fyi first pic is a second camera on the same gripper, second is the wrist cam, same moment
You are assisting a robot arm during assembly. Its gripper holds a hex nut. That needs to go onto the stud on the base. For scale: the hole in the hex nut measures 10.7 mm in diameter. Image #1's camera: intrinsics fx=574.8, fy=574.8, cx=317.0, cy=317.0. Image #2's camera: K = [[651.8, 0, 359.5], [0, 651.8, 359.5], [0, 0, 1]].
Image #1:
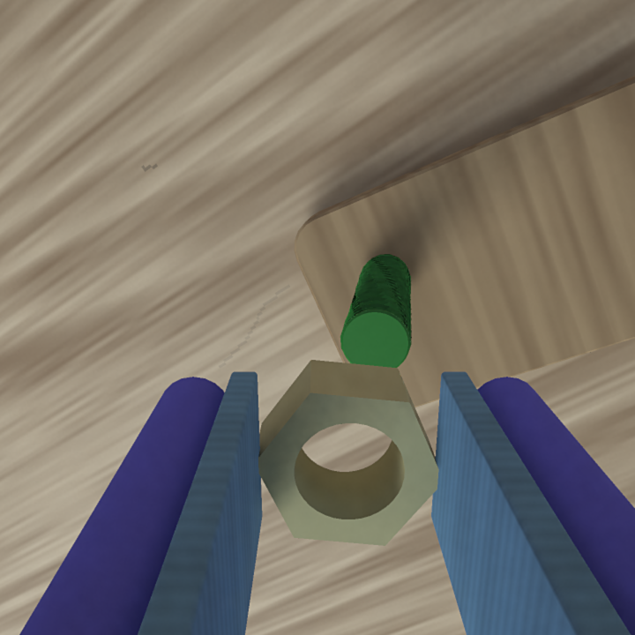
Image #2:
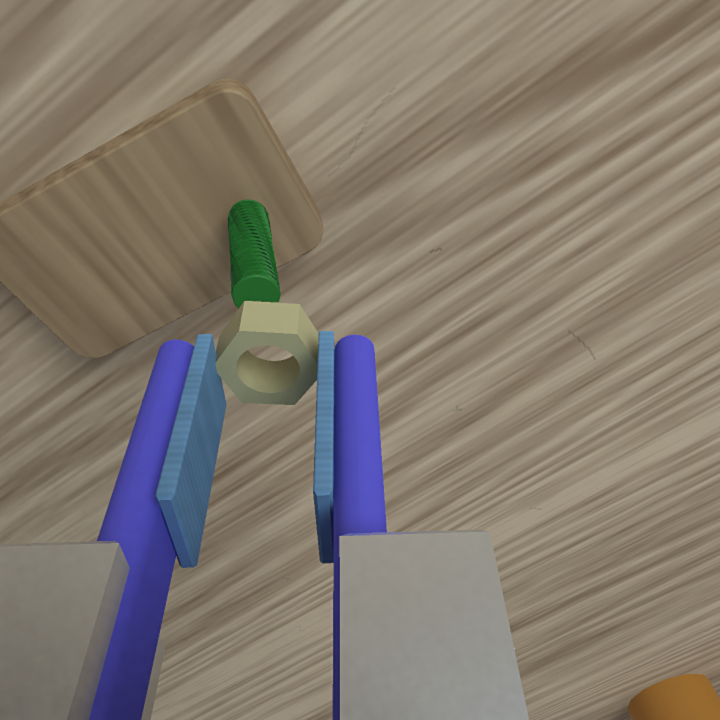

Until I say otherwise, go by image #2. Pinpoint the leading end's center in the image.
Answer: [272, 338]

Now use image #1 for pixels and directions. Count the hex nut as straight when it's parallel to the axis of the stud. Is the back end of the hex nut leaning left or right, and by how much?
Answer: Right, 8°

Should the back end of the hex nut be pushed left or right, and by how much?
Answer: Left, 8°

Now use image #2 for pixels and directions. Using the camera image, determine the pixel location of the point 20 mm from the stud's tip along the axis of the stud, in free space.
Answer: [262, 357]

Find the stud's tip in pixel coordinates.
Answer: [256, 296]

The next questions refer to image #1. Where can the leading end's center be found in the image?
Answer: [345, 429]

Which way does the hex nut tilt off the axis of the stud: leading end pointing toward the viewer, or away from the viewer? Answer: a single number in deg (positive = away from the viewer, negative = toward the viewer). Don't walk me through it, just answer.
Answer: 3

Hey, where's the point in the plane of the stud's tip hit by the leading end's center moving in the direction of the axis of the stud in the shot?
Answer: [359, 362]

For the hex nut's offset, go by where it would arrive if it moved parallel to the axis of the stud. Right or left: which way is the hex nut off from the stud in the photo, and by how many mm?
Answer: Left, 2 mm

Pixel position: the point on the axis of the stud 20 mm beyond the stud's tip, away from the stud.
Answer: [364, 411]

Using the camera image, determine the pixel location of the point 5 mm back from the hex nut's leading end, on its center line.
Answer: [347, 453]

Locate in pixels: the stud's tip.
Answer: [375, 343]

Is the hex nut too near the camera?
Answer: No

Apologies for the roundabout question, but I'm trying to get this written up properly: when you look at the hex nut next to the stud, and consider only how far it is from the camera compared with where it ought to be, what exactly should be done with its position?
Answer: Move it closer to the camera

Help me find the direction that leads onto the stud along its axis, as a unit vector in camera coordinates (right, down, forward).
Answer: [0.15, -0.32, 0.93]

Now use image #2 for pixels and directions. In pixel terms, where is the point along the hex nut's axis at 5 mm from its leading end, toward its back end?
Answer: [269, 356]

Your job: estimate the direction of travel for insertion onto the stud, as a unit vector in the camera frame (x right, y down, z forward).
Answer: [-0.18, -0.62, 0.76]

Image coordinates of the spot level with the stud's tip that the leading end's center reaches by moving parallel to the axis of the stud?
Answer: [265, 282]

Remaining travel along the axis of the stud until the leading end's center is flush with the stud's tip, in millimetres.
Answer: 19 mm
